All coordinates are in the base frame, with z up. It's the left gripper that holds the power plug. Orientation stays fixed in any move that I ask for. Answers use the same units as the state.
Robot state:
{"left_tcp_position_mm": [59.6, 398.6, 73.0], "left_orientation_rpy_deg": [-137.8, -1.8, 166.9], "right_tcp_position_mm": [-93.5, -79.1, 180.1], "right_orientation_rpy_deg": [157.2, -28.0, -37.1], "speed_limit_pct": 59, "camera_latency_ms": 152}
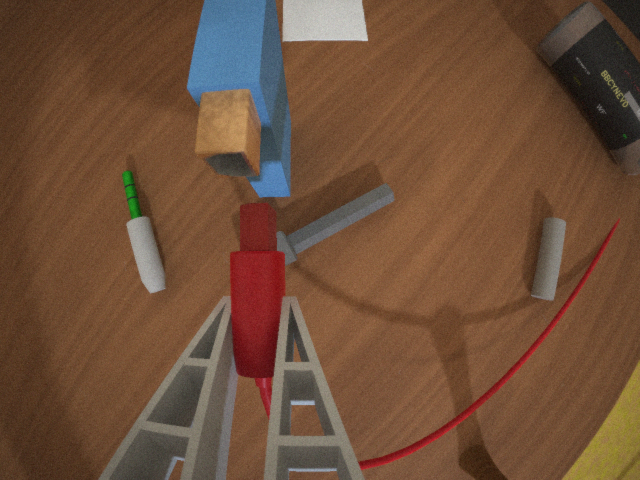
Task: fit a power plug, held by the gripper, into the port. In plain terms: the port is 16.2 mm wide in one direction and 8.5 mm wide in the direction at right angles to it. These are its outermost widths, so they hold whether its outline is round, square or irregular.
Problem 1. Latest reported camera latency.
152 ms
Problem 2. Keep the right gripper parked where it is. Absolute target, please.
[-93.5, -79.1, 180.1]
